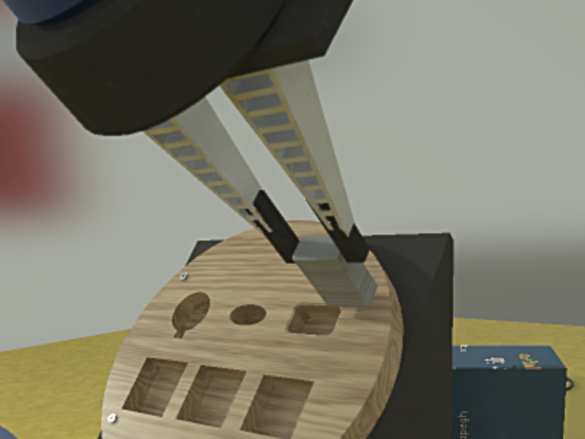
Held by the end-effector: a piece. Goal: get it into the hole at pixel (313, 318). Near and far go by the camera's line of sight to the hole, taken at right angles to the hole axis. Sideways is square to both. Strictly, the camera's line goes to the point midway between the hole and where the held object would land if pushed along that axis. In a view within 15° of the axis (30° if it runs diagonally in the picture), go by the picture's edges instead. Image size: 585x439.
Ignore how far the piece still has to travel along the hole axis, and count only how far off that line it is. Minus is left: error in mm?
19 mm
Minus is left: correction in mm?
-19 mm
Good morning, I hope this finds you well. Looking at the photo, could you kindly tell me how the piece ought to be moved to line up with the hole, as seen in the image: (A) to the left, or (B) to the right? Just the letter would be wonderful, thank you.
A
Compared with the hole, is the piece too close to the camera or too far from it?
Too close
